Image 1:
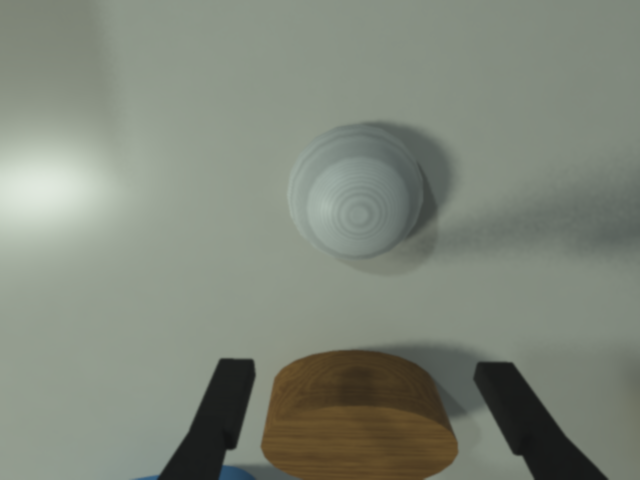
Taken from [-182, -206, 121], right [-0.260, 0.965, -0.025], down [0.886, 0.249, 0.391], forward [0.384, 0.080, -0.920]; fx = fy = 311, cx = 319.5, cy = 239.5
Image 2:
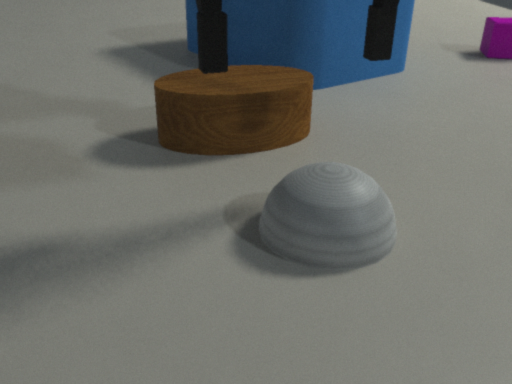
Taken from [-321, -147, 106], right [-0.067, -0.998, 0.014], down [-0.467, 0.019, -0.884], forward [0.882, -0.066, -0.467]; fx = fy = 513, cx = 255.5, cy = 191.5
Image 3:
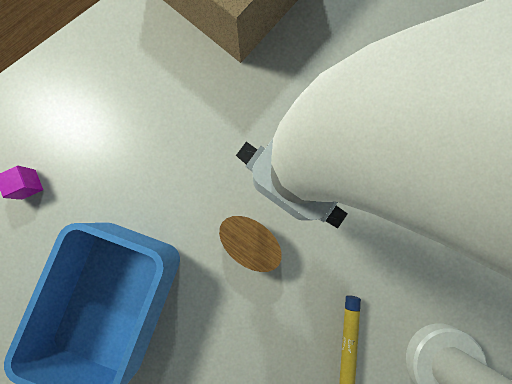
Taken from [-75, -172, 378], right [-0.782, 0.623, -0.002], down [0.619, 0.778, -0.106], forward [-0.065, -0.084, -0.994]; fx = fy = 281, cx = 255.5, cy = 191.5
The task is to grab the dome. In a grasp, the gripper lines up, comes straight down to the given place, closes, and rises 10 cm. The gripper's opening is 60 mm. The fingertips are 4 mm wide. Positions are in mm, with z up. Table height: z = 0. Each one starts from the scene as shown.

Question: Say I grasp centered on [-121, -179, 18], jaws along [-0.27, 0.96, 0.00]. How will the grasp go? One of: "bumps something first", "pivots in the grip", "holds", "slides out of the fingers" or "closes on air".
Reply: closes on air

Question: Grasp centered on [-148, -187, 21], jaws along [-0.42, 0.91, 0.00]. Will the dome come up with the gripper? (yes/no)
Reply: no
